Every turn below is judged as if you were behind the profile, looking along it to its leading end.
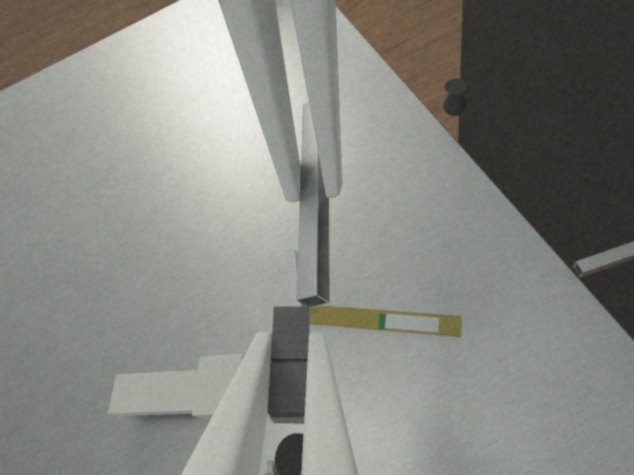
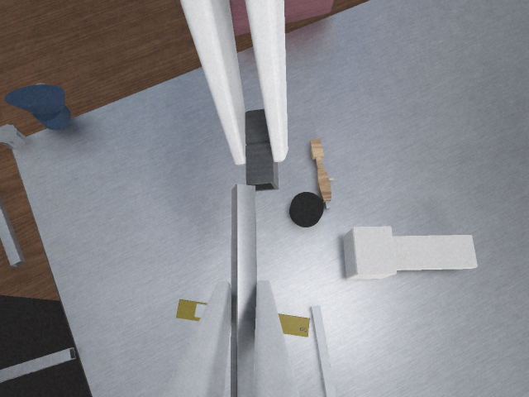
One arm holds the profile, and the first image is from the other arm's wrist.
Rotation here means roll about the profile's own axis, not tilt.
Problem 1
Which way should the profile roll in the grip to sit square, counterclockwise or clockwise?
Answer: counterclockwise
